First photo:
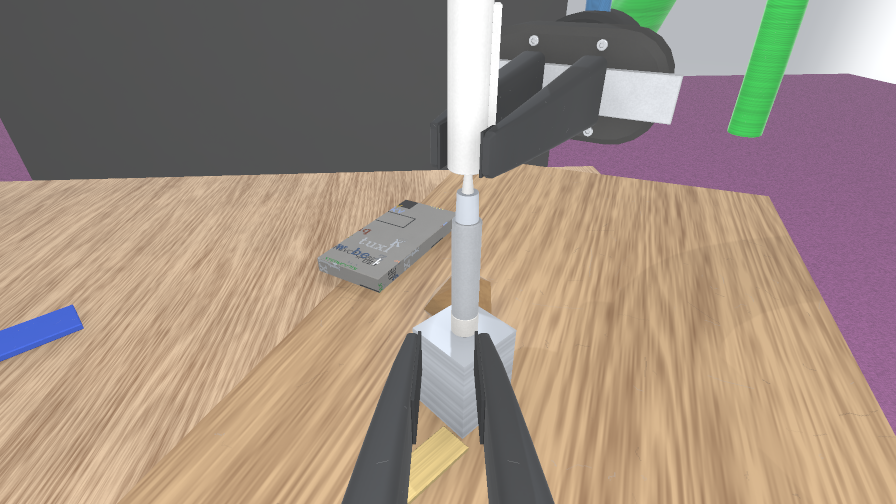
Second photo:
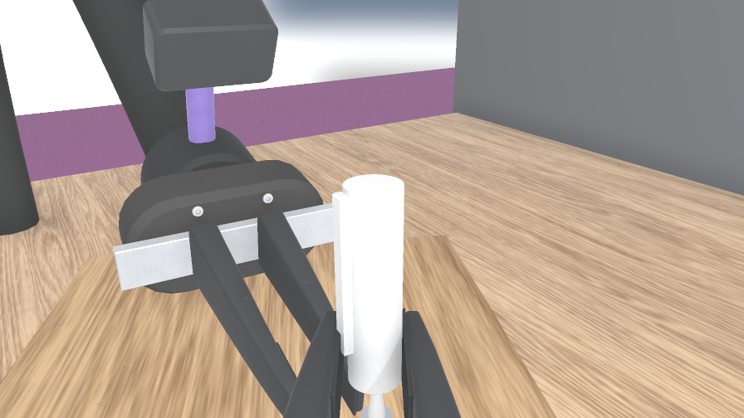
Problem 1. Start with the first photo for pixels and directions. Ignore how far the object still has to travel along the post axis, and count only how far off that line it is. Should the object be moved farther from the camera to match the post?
Yes
